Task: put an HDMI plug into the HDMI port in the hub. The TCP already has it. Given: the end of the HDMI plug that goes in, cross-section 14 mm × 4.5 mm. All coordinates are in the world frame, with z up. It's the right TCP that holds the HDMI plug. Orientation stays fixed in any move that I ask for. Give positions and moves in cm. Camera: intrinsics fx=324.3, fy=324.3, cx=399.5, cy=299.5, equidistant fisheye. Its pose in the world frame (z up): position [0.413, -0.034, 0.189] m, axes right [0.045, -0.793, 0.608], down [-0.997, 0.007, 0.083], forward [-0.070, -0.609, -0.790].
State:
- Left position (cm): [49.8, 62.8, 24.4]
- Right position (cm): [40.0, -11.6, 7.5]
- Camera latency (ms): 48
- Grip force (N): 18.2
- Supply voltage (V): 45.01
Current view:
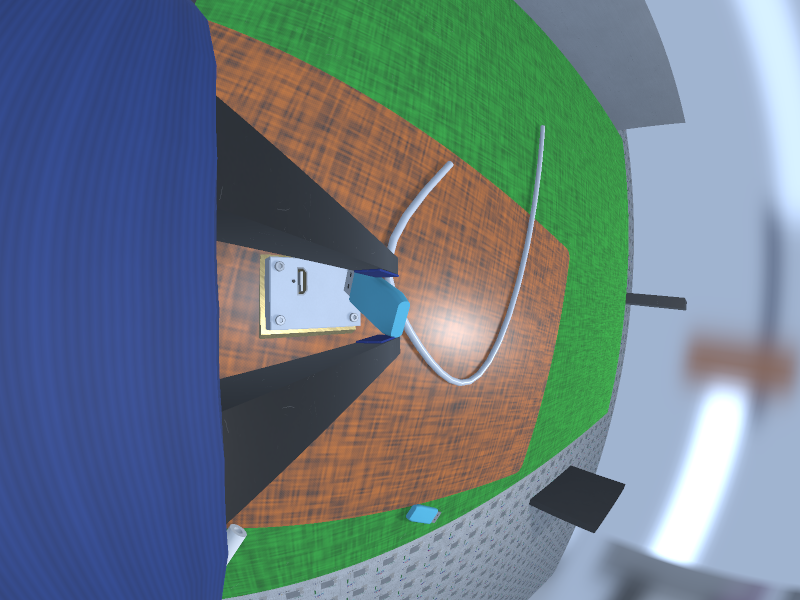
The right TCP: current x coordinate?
40.0 cm

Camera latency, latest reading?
48 ms
